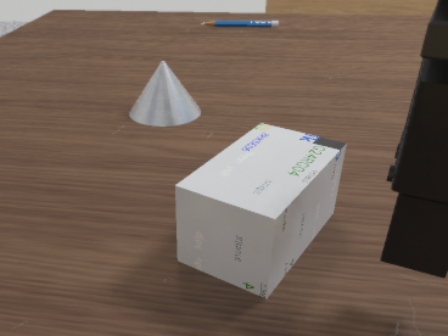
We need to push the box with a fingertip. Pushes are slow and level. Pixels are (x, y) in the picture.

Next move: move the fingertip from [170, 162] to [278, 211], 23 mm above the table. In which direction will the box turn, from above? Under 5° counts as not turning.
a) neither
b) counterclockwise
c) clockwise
b

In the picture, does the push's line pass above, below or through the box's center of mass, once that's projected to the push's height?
Below it

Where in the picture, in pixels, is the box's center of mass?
[263, 200]

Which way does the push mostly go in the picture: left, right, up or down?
right
